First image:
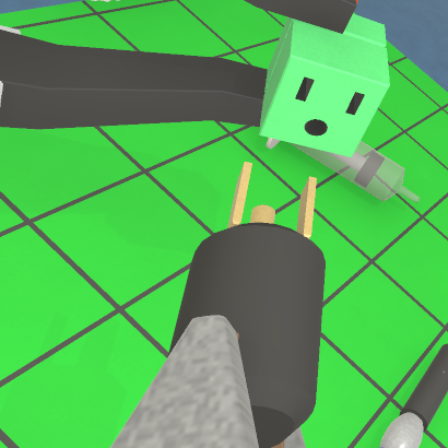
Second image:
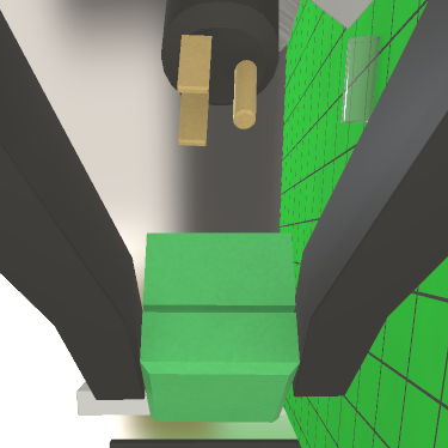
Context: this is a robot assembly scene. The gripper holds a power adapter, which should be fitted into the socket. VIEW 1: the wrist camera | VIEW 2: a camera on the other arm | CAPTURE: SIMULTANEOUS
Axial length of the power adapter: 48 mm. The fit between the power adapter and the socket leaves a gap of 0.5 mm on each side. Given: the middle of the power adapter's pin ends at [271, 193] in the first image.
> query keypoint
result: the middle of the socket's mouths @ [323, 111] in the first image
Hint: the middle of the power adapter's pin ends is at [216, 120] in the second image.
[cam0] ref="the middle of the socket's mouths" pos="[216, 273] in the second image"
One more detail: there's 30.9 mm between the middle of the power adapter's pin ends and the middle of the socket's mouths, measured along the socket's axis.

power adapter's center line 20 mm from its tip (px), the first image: [258, 275]
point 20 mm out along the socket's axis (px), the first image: [321, 168]
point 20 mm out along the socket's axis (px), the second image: [215, 198]
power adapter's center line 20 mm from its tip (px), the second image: [220, 52]
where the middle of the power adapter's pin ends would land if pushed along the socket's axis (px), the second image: [217, 238]
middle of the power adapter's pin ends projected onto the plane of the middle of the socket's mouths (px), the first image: [281, 99]
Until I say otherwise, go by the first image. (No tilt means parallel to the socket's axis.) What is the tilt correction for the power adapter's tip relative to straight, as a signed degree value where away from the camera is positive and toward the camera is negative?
+2°
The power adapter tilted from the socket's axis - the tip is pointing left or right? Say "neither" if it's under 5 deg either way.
neither
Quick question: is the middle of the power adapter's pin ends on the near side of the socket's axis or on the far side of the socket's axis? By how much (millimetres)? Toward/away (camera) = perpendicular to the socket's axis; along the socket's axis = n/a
3 mm to the near side
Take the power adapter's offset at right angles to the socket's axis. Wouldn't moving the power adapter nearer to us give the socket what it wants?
No
